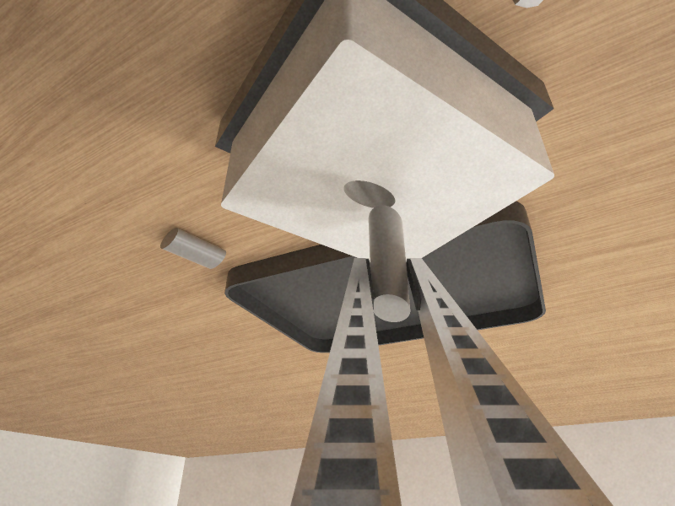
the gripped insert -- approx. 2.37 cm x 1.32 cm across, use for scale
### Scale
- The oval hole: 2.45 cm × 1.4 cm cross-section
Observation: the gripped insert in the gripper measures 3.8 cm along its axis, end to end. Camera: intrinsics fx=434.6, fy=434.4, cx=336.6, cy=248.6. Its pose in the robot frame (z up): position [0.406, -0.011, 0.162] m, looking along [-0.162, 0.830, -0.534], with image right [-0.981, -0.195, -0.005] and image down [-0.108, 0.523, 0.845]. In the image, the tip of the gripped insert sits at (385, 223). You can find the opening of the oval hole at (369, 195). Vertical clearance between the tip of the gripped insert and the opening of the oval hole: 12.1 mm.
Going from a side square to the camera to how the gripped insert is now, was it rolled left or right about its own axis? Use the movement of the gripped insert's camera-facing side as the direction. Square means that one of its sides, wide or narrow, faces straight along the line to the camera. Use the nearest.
Left
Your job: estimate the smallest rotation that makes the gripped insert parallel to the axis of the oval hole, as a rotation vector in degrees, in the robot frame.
[0, 0, 0]
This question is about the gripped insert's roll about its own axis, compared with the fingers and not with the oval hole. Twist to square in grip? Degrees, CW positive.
+16°
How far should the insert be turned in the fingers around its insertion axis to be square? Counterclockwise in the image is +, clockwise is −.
-16°
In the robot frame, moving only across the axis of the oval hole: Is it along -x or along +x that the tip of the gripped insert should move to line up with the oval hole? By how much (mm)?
6.5 mm +x
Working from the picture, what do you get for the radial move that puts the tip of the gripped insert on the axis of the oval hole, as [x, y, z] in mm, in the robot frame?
[6.5, -1.5, 0.0]
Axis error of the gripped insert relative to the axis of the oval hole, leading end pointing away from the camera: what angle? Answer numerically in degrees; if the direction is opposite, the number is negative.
0
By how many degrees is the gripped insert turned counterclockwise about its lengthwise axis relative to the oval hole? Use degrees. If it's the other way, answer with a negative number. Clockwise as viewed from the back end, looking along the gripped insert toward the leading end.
-39
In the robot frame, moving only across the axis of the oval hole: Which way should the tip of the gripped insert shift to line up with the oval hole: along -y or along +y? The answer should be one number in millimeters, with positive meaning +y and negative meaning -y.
-1.5
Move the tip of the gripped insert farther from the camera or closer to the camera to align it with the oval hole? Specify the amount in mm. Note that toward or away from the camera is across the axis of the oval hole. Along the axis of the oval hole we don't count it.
3.4 mm closer
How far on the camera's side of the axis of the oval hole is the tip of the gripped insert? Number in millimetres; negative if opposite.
-3.4
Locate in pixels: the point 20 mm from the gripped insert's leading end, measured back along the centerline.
(388, 266)
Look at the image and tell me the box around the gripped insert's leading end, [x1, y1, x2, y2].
[368, 205, 402, 239]
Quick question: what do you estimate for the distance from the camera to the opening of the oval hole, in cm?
18.1 cm
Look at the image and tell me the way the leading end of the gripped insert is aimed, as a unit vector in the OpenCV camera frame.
[0.01, -0.84, 0.54]
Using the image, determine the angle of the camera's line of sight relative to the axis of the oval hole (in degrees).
51
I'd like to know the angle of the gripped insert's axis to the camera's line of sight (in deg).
54
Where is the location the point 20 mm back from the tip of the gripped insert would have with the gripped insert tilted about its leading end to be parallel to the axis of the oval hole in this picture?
(388, 266)
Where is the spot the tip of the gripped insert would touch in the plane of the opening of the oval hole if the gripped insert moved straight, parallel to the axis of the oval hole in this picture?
(384, 199)
